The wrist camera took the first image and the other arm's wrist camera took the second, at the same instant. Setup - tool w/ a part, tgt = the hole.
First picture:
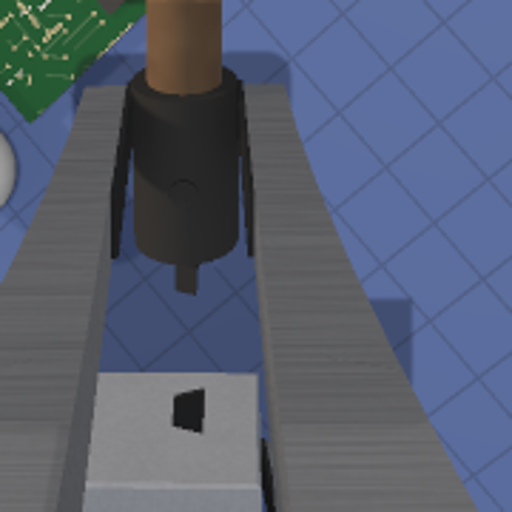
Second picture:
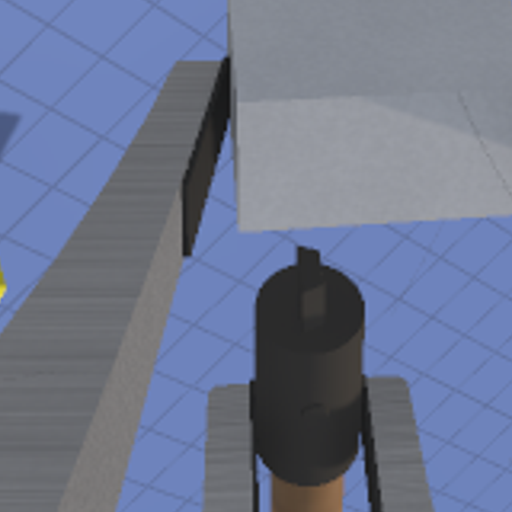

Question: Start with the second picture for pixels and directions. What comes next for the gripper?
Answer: It's lined up and straight, so slide it straight in.
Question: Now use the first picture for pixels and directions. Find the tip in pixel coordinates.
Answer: (187, 279)
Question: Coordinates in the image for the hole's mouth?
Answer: (188, 410)
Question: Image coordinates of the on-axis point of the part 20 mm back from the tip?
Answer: (185, 126)
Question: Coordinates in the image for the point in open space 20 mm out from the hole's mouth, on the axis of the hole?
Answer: (186, 262)
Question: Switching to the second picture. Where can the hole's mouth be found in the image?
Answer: (312, 138)
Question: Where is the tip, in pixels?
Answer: (310, 267)
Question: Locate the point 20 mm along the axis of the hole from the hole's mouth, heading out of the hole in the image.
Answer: (310, 281)
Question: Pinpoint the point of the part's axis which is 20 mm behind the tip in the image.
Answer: (308, 400)
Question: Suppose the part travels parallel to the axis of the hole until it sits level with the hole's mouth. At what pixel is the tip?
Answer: (312, 139)
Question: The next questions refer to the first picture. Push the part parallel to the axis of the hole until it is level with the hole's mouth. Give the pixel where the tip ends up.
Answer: (188, 410)
